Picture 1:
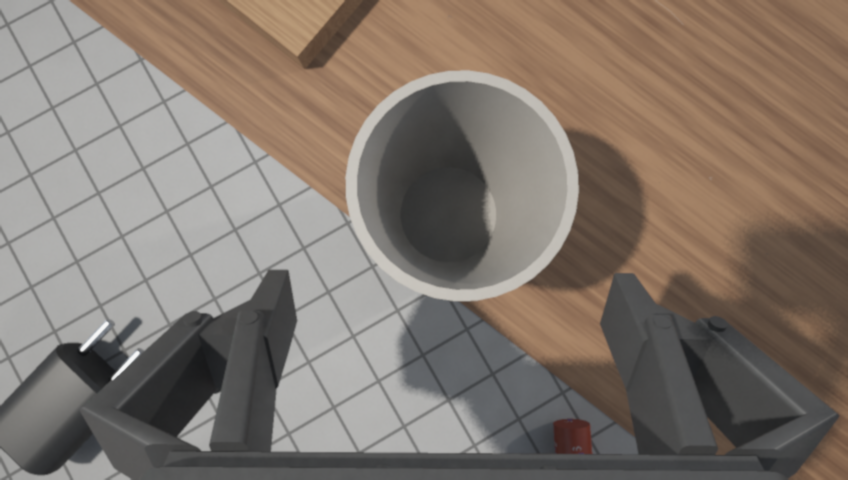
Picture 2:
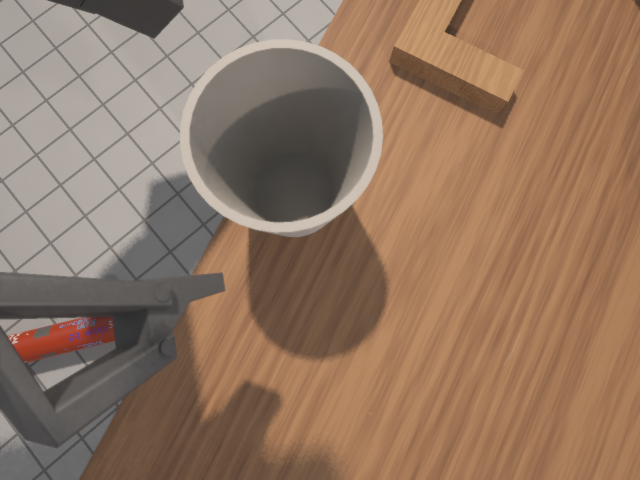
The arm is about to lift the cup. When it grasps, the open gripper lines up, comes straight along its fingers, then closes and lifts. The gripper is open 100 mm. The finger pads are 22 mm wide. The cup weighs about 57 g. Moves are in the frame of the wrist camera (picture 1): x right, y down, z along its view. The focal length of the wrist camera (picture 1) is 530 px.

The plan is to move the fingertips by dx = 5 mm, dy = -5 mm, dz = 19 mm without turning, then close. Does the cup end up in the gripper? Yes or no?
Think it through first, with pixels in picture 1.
Open fingertips: (320, 275) and (602, 278)
Their height above the table: 60 mm
Way in: clear.
The fingers overlap it by 22 mm from their tips.
They meet a corner or a slope.
That's too steep for friction to hold.
Answer: No

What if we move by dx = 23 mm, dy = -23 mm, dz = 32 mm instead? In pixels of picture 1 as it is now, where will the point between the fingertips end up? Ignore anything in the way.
(508, 229)

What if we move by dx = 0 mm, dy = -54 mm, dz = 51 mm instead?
(444, 154)
